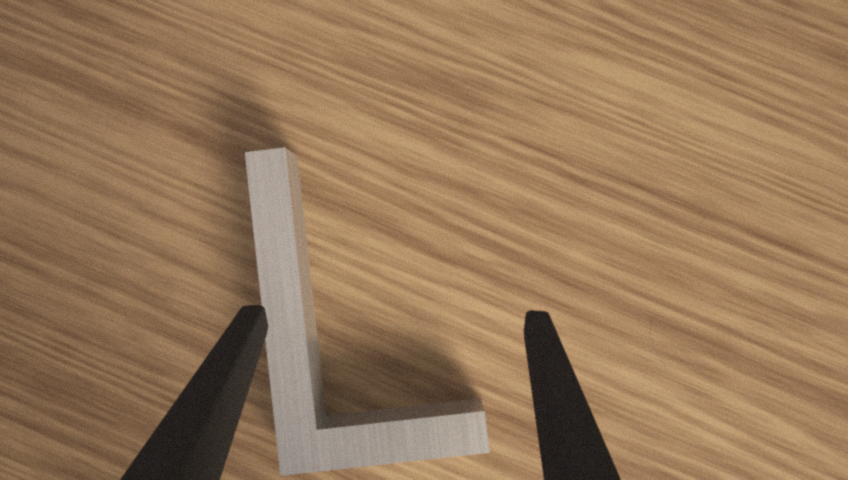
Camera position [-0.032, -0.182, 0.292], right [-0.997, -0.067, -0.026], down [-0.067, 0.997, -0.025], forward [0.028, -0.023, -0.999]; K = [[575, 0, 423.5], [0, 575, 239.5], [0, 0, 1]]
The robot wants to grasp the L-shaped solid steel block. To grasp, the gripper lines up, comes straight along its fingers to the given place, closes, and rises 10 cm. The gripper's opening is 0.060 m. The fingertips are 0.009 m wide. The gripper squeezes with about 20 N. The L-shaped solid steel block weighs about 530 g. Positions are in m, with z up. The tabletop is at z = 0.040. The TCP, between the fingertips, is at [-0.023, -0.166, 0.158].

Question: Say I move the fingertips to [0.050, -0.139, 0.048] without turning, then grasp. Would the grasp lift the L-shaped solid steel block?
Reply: No

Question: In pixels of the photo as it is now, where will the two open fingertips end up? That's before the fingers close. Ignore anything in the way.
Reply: [170, 339] and [310, 342]

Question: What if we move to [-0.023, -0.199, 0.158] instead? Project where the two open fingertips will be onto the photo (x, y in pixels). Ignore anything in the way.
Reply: [277, 178] and [533, 181]

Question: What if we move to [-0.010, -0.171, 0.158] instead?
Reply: [212, 289] and [468, 294]

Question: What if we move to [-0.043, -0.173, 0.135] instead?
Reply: [364, 285] and [585, 289]

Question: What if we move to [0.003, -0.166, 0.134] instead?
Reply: [199, 301] and [416, 305]

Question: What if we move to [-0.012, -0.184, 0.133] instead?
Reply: [260, 241] and [475, 244]
